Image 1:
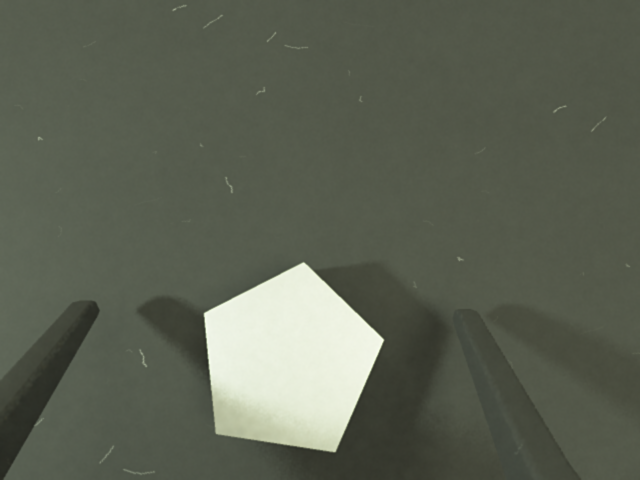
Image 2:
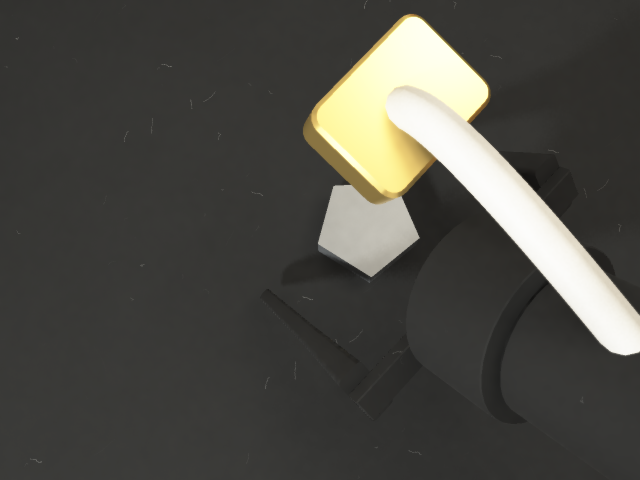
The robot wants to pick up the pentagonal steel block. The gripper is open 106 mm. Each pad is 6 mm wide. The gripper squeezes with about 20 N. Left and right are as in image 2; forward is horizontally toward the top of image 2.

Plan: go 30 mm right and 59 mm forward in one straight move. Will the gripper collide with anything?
Yes.
